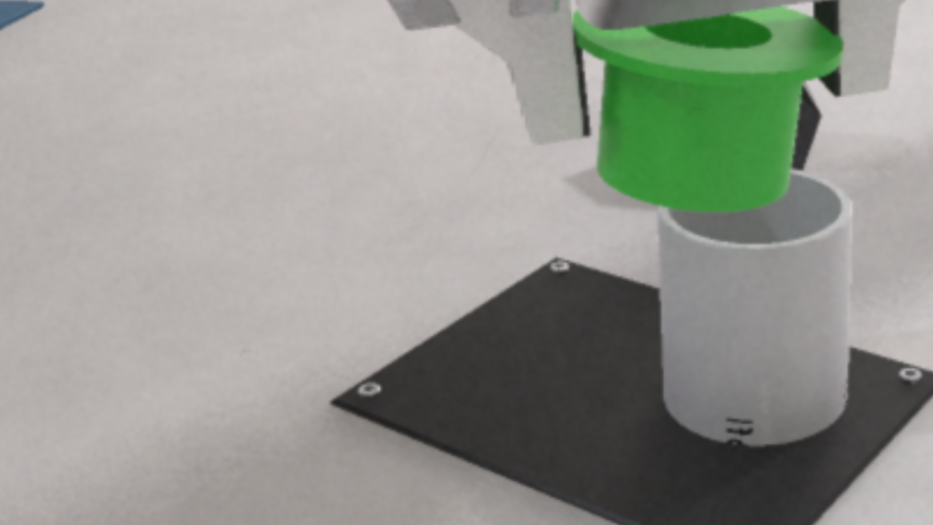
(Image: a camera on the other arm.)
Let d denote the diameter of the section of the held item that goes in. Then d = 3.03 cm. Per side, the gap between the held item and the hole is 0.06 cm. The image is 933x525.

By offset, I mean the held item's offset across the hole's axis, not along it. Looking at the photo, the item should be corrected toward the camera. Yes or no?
No

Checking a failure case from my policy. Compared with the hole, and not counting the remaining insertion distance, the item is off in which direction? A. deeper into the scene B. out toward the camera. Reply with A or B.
B

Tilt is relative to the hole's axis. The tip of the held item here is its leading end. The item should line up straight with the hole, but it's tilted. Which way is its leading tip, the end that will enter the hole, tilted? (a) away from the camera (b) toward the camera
b

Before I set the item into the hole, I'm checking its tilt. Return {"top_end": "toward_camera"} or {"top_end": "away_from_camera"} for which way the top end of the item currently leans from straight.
{"top_end": "away_from_camera"}

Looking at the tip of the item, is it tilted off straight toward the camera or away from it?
Toward

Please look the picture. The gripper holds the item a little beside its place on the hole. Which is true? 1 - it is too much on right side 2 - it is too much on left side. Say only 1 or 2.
2

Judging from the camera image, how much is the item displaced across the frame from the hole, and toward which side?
10.3 mm toward the left

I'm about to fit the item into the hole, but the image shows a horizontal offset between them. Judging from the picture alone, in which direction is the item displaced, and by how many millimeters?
Left, 10.3 mm.

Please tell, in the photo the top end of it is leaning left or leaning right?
right

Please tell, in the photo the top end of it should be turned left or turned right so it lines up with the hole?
left
